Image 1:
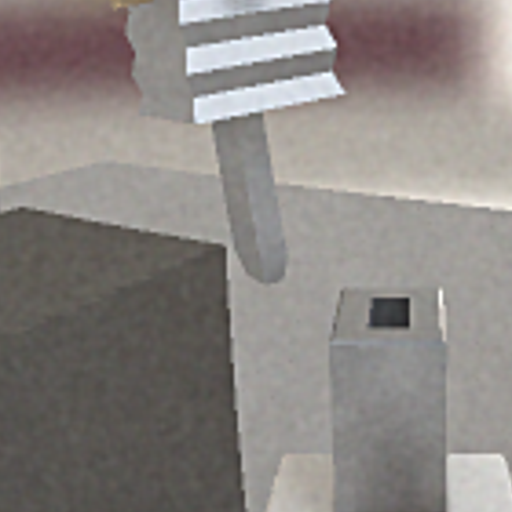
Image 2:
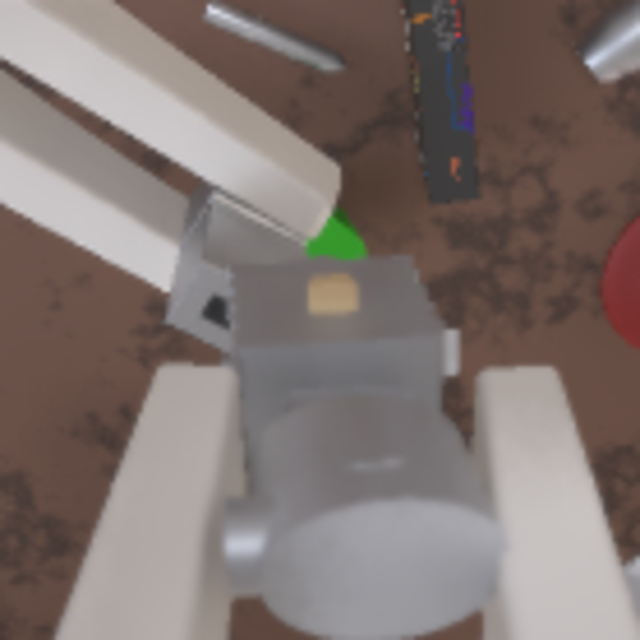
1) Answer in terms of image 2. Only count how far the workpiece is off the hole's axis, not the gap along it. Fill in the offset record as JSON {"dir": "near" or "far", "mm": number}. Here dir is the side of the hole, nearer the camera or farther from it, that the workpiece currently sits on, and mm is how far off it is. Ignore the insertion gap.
{"dir": "near", "mm": 9.5}
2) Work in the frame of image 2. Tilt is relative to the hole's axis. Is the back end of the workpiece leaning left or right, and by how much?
Right, 4°
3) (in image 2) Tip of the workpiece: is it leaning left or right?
Left.
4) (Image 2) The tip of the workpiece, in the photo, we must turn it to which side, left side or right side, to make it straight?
right
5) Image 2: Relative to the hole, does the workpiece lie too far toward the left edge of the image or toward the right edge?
It lies too far toward the right edge.
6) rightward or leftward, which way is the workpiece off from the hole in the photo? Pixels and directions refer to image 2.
rightward
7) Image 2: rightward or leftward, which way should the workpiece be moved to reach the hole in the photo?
leftward
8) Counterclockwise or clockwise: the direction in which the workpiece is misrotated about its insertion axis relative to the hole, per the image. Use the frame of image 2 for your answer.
counterclockwise
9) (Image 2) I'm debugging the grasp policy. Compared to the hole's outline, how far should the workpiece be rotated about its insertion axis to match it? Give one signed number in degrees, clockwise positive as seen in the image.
31°
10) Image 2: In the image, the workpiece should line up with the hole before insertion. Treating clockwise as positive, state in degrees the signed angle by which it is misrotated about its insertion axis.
-31°
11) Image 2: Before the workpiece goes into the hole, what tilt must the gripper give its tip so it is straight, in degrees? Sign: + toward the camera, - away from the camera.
+7°
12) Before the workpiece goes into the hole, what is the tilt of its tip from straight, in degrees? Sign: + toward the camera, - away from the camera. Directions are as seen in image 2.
-7°
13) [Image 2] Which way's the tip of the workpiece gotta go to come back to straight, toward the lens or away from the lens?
Toward
